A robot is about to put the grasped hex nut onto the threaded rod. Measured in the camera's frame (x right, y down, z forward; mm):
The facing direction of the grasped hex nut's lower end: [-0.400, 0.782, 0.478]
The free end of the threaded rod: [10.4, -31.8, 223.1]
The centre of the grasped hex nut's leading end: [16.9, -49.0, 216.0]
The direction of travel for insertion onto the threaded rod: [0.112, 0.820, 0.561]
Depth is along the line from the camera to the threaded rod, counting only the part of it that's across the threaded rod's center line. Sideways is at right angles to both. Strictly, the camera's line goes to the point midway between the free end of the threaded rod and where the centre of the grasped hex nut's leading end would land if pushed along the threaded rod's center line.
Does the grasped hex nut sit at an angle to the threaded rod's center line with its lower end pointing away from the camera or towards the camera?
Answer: Towards

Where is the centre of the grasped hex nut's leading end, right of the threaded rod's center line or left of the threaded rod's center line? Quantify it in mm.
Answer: Right, 8 mm

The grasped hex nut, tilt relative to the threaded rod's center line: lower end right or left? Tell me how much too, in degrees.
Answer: Left, 30°

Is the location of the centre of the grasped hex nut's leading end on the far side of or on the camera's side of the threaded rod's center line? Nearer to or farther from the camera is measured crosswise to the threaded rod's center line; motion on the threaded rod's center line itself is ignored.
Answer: Far side
